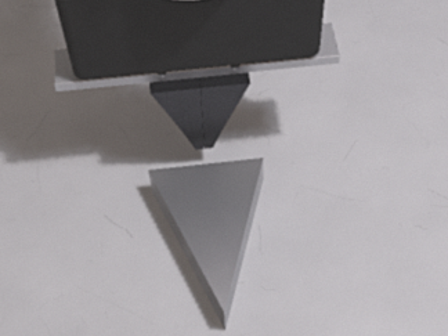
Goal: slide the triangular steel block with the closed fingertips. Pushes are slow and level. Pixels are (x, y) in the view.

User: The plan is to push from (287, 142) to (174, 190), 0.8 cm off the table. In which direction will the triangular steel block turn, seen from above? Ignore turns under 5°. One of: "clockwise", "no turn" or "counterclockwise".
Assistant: counterclockwise
